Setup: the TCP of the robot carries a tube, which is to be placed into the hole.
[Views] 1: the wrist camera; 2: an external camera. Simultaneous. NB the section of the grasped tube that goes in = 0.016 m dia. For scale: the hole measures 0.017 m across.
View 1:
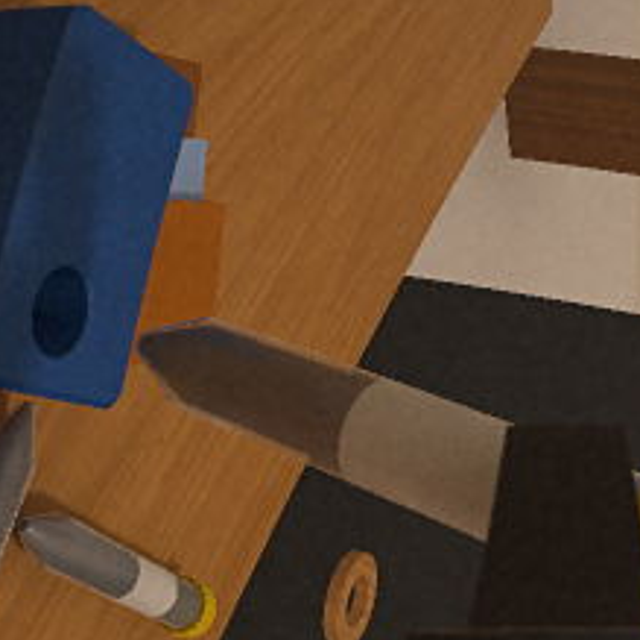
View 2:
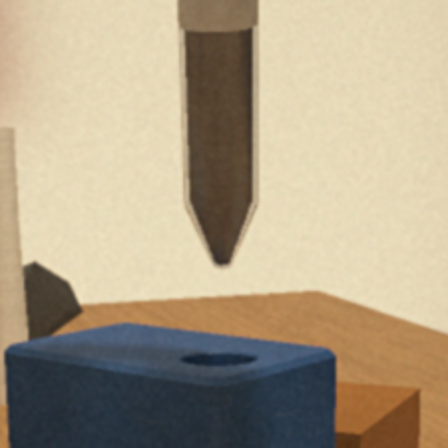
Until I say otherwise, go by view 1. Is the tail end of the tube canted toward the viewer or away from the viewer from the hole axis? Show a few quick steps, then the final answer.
If it were straight, the tube would be seen about 56° from end-on
It's seen about 44° from end-on
Its tail end leans 56 - 44 = 12° toward the viewer, so its tip points away from the viewer
Final answer: Toward
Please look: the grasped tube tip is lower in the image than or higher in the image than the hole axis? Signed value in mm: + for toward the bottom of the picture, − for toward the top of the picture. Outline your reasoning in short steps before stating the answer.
Tip at (143, 342), hole at (62, 312)
Gap along the axis ≈ 21.4 mm
Pushed straight in, it lands at (49, 328)
Its miss has a component of 17.9 px toward the bottom of the picture
Scale that way ≈ 5.46 px/mm
Offset = 17.9 / 5.46 = 3.3 mm
Final answer: 3.3
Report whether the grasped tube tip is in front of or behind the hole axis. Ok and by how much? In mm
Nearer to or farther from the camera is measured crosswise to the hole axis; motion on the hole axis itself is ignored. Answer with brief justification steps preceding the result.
View 1: tip at (143, 342), hole at (62, 312)
View 2: tip at (222, 265), hole at (219, 358)
Let g be the gap along the axis, d the offset away from view 1's camera, and s the offset downward in view 1
s ≈ 3.3 mm
In view 1 it looks 14.8 mm out along the axis: 0.78 g + 0.62 d - 0.01 s = 14.8
In view 2 it looks 20.2 mm out along the axis: 0.98 g + 0.16 d - 0.11 s = 20.2
Solving: g = 21.5 mm, d = -3.1 mm
Final answer: 3.1 mm in front
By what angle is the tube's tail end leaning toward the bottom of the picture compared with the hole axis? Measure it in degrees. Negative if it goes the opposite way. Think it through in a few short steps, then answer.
Tip at (143, 342)
50 mm back along its center line: (365, 429)
If it were straight, that would be at (409, 387)
The difference has a component of 46.4 px toward the bottom of the picture
At about 6.66 px/mm, that's 46.4 / 6.66 = 7.0 mm
Its tail end leans asin(7.0 / 50) = 8° that way, so its tip points toward the top of the picture
Final answer: 8
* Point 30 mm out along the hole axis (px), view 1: (196, 331)
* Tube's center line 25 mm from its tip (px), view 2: (220, 154)
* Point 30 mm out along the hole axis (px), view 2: (217, 224)
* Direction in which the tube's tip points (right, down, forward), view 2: [0.03, 0.89, 0.45]
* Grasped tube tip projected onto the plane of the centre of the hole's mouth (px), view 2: (223, 362)
